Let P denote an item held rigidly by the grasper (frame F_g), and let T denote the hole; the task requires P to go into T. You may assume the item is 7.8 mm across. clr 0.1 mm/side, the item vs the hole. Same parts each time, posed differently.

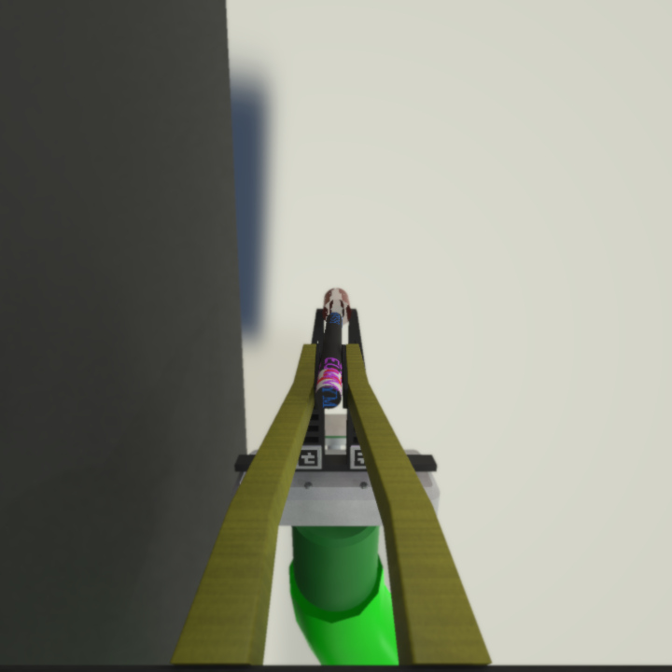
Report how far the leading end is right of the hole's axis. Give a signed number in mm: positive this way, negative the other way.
-1.4
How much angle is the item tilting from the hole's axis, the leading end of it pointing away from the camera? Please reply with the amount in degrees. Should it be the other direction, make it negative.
0.1
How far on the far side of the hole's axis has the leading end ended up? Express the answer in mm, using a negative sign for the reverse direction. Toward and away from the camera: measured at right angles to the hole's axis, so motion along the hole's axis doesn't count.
-0.1
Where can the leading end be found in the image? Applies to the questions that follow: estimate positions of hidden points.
(334, 319)
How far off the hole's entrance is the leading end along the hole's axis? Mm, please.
9.2 mm

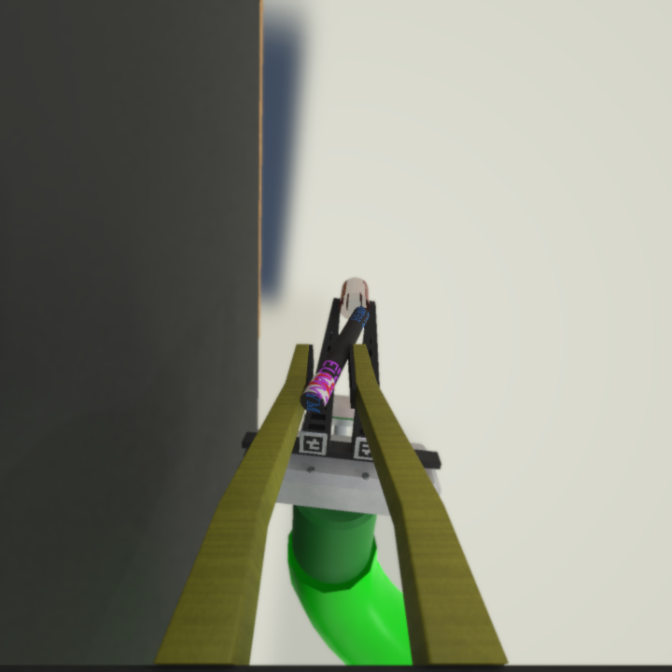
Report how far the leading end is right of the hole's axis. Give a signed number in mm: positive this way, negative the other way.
3.6
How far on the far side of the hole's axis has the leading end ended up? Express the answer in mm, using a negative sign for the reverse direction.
1.3
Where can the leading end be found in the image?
(361, 313)
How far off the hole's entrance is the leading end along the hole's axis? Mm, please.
4.9 mm

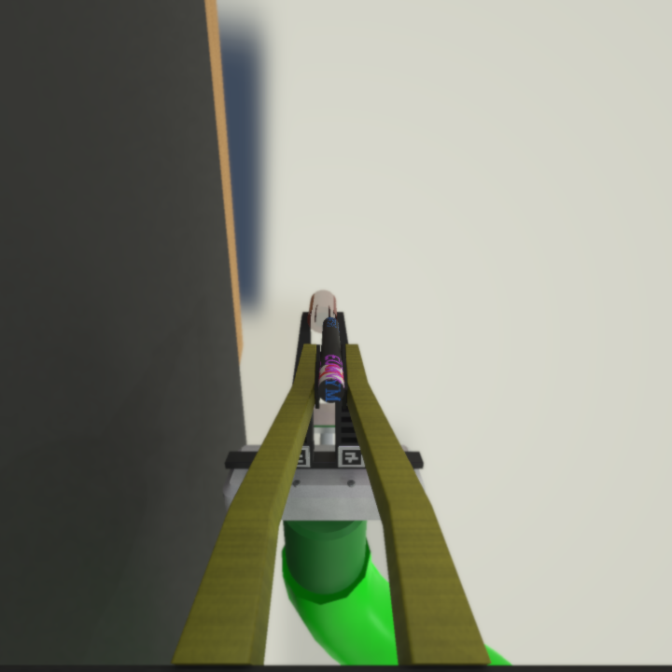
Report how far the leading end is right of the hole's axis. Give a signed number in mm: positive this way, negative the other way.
4.2
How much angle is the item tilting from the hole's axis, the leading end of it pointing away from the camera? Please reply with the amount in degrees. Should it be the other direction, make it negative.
9.7
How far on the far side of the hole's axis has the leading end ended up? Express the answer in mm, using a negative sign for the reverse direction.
0.8
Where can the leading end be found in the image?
(330, 324)
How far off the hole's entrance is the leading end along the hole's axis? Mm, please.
2.8 mm

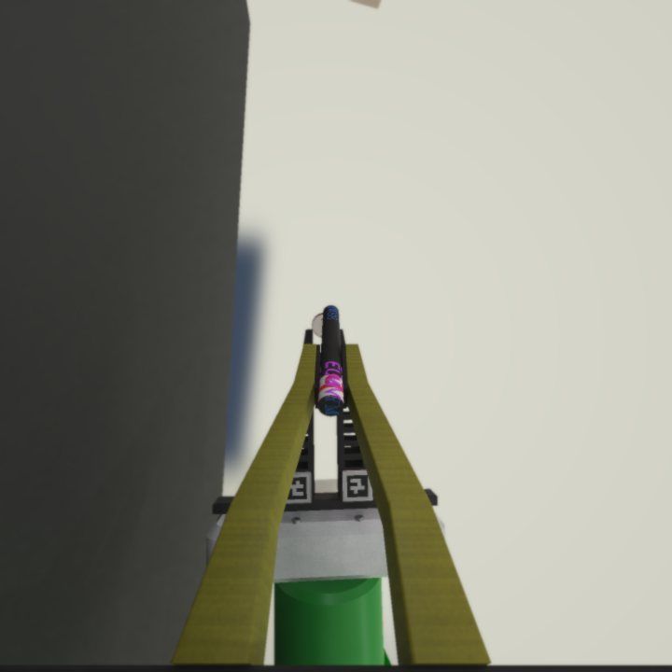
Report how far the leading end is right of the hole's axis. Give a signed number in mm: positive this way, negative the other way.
2.3
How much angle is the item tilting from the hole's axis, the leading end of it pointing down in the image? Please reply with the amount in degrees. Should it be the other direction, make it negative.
-28.3
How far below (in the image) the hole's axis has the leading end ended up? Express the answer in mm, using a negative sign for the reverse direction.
-5.8
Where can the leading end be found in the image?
(330, 312)
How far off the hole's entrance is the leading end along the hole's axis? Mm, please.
Can't tell exactly from nearly end-on: probably 19 to 37 mm. A side view would settle it.
